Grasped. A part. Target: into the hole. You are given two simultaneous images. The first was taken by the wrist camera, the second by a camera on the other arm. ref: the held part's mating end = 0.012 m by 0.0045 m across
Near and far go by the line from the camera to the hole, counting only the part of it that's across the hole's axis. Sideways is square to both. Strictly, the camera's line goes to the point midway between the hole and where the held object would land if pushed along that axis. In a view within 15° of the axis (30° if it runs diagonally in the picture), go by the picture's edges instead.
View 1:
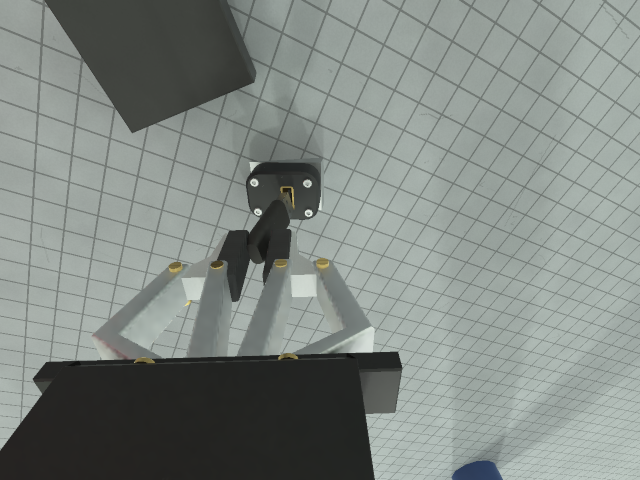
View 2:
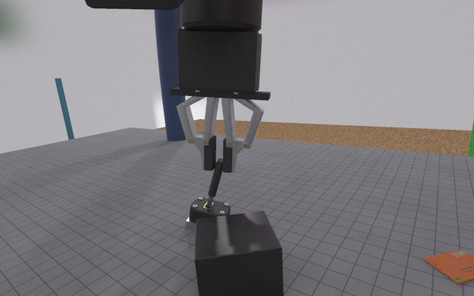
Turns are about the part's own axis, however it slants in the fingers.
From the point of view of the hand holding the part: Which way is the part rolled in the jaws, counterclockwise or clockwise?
Counterclockwise
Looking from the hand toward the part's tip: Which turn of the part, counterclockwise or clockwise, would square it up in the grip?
Clockwise
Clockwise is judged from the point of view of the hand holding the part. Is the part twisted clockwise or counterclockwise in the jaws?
Counterclockwise
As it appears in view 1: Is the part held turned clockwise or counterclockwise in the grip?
Counterclockwise
